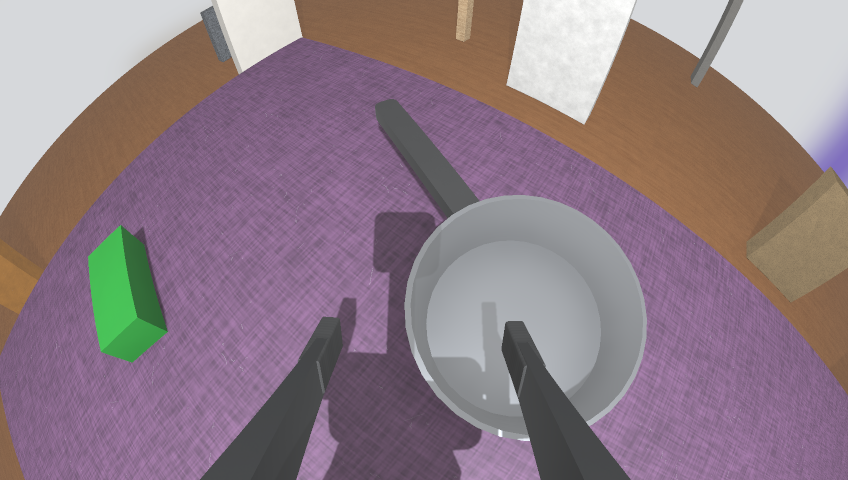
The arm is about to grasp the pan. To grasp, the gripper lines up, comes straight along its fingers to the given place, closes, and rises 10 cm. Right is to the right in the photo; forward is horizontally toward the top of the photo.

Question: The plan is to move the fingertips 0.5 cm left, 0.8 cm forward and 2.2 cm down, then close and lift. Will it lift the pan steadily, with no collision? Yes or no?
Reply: No

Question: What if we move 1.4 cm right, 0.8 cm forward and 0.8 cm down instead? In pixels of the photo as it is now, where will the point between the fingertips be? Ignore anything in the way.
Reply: (448, 325)

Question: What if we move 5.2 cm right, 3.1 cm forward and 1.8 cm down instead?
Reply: (506, 292)

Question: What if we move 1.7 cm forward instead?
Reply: (422, 305)

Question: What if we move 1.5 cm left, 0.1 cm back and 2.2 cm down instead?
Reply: (396, 345)
